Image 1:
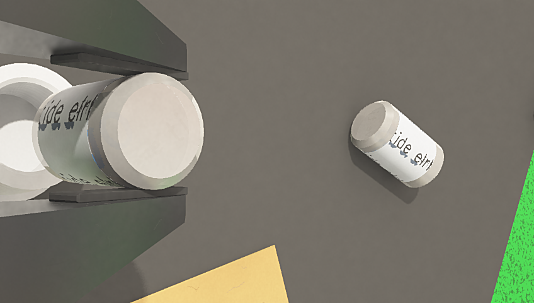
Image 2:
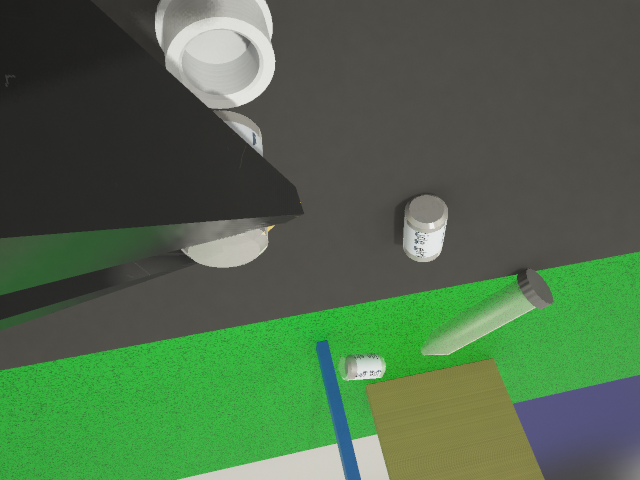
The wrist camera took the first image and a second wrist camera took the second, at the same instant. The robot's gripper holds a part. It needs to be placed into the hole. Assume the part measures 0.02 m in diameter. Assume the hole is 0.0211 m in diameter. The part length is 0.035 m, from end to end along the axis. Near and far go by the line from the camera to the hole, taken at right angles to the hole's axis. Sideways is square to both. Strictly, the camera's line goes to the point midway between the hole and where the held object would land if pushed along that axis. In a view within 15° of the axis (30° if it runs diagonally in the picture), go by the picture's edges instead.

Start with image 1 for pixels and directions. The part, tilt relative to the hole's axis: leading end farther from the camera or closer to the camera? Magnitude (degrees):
3° farther
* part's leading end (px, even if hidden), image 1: (75,134)
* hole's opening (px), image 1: (29,125)
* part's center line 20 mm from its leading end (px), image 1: (119,132)
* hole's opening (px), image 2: (221,66)
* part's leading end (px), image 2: (222,132)
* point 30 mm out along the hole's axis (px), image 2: (235,145)
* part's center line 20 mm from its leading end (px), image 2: (223,195)
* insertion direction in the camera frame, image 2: [-0.22, -0.82, 0.53]
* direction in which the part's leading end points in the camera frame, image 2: [-0.10, -0.87, 0.48]
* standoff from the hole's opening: 19.9 mm
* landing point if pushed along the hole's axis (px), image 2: (214,82)
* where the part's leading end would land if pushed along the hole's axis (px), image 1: (40,147)
